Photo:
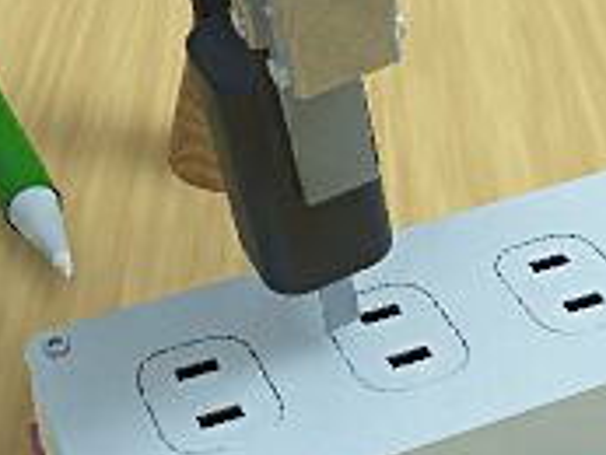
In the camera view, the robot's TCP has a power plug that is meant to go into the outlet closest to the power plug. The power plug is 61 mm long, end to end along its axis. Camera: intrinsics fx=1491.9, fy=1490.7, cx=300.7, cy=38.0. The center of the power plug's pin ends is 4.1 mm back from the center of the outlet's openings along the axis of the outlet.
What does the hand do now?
Tilt the power plug's tail end 8.7 deg right and 3.9 deg away from the camera, pivoting on its tip. Move the power plug 11.8 mm right and 4.2 mm towards the camera. Then slide it straight in.

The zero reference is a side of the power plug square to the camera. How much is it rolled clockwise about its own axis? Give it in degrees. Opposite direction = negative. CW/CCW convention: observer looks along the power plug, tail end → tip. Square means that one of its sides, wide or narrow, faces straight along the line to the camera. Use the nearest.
-13.9
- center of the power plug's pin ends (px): [330, 303]
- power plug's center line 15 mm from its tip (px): [316, 244]
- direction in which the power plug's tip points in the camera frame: [0.18, 0.81, 0.56]
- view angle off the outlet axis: 47.6 deg
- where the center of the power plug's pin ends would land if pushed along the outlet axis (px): [331, 319]
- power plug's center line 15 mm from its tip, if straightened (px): [329, 239]
